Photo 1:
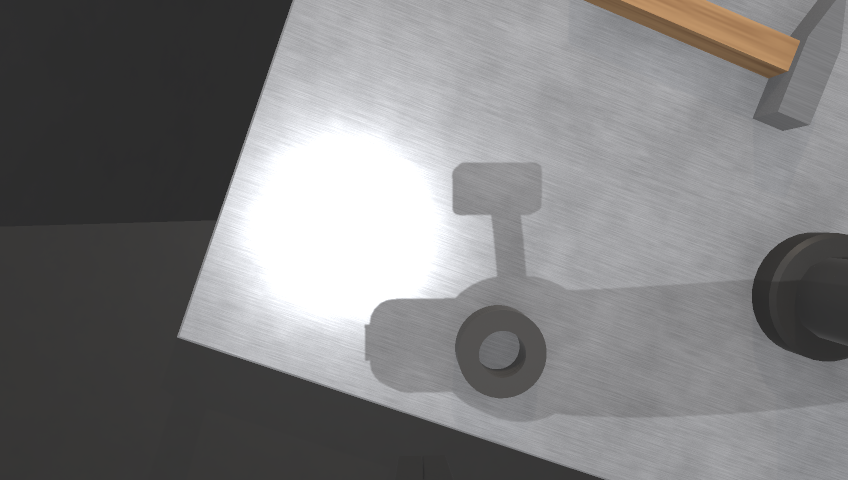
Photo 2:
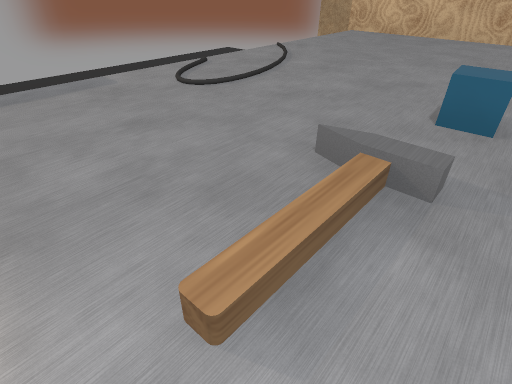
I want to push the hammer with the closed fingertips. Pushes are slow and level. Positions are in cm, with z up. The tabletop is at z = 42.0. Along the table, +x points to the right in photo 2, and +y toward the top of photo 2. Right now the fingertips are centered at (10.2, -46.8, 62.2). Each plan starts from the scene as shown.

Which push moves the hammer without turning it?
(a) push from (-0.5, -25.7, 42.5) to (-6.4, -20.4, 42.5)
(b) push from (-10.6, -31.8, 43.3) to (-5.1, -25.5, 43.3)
(b)

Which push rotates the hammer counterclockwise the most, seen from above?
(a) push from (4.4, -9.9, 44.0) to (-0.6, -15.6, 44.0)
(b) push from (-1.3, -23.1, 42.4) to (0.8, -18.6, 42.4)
(a)

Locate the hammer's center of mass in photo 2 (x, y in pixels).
(379, 165)

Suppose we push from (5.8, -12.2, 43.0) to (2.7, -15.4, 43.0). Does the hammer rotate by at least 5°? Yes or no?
No

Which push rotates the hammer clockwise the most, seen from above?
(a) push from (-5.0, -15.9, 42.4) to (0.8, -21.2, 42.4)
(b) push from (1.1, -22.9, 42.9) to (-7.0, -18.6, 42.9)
(b)
